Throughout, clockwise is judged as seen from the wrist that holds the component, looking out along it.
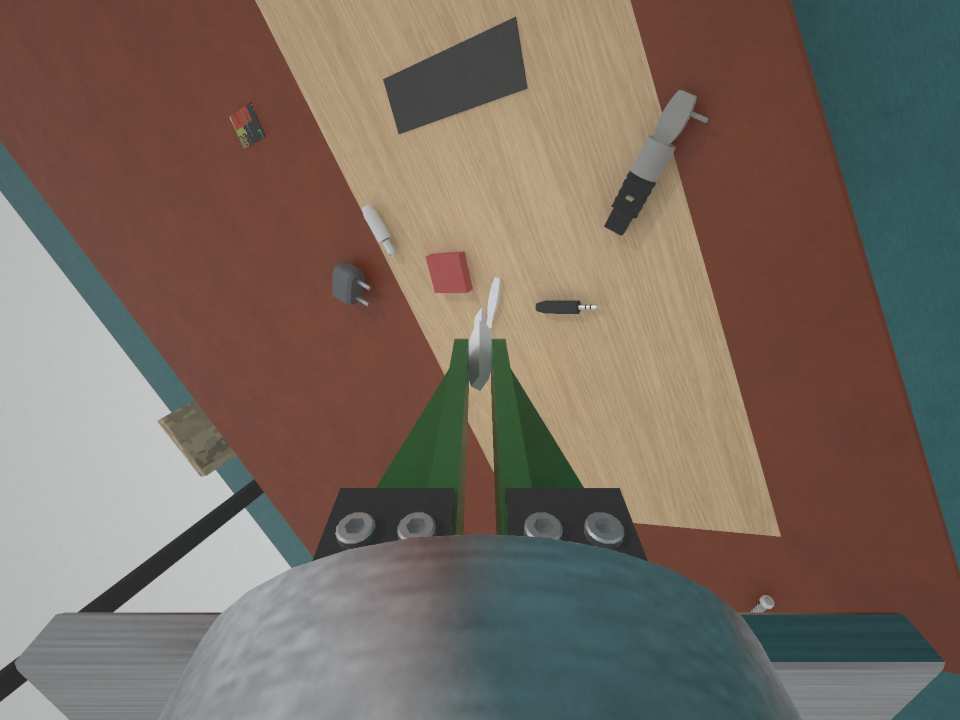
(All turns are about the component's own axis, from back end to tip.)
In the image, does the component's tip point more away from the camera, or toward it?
Away
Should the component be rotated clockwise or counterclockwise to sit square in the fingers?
Counterclockwise
